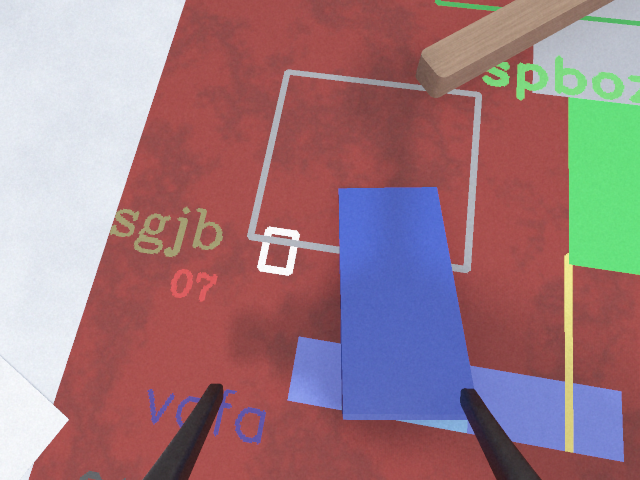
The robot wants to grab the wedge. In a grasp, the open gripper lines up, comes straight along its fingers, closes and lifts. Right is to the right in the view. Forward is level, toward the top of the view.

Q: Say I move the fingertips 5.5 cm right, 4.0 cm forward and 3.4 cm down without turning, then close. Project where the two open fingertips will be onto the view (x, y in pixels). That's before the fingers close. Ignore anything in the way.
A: (365, 295) and (551, 297)

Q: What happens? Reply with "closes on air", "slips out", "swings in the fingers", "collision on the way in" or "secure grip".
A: collision on the way in

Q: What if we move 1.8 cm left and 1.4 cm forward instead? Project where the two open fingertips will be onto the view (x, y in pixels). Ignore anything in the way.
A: (177, 352) and (406, 356)
